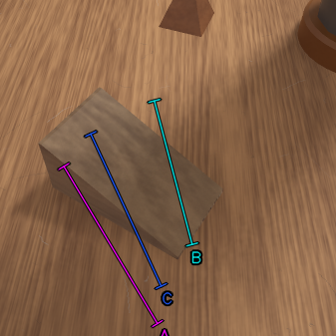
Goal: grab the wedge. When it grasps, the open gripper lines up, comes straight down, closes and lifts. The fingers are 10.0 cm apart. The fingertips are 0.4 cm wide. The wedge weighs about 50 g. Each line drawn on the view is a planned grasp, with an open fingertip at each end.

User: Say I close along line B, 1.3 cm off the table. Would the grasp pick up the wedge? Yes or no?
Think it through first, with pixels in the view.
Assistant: Open fingertips: (154, 100) and (192, 244)
Way in: clear.
The fingers overlap it by 0.7 cm from their tips.
They meet a corner or a slope.
That's too steep for friction to hold.
Answer: No
